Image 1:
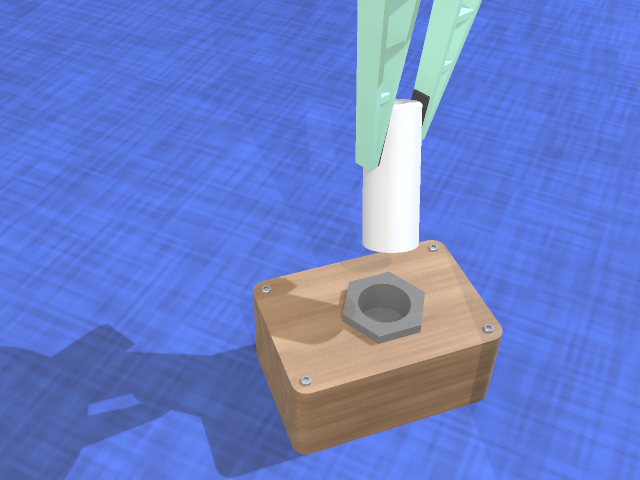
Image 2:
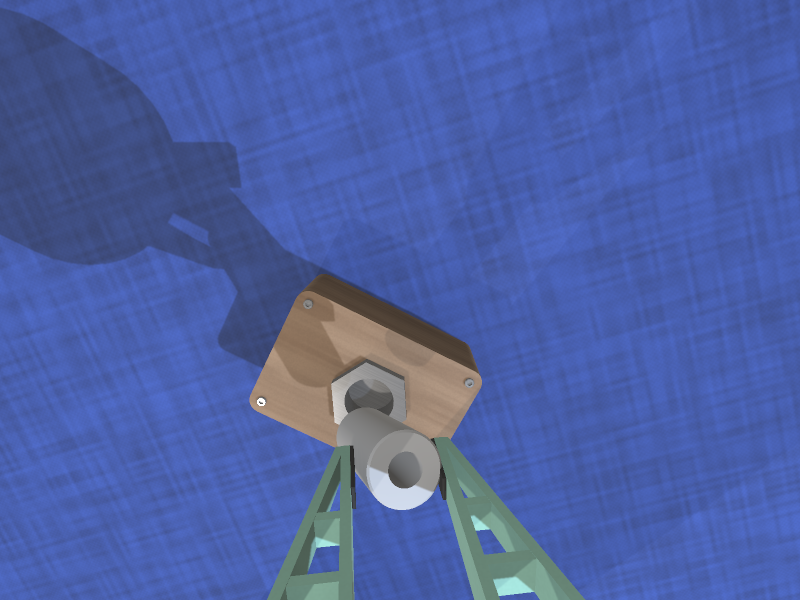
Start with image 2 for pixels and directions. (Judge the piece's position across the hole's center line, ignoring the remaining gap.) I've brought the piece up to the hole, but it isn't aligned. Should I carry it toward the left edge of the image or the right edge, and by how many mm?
The left edge, 0.7 mm

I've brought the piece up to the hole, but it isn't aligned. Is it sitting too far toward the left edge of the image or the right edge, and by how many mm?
The right edge, 0.7 mm

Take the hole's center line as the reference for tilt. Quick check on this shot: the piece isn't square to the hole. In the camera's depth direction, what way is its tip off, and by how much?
Away from the camera, 21°

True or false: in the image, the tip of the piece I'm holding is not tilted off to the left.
False

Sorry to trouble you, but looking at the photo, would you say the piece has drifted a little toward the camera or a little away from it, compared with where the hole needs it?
toward
